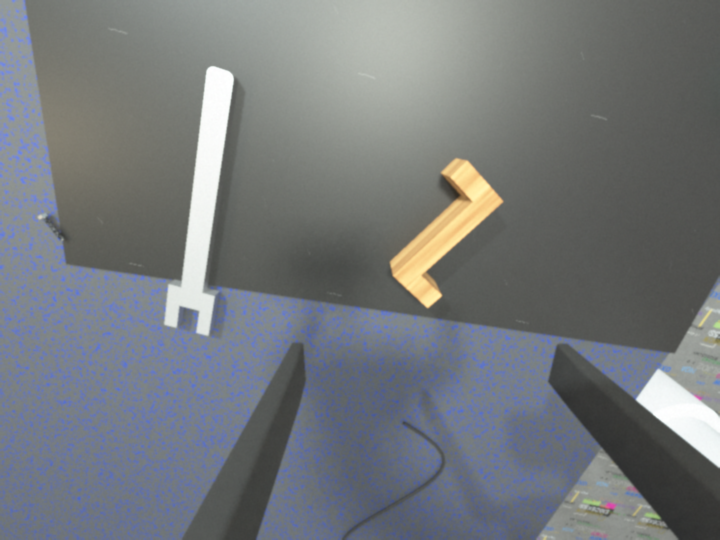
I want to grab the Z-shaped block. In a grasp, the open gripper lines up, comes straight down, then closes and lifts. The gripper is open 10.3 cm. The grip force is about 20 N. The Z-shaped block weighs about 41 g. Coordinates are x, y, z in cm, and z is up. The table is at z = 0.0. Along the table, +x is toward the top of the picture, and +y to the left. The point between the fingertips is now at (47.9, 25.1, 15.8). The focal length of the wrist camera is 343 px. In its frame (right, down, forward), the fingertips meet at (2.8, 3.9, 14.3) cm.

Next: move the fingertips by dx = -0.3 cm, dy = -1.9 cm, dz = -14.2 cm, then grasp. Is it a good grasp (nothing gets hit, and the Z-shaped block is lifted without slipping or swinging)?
Yes
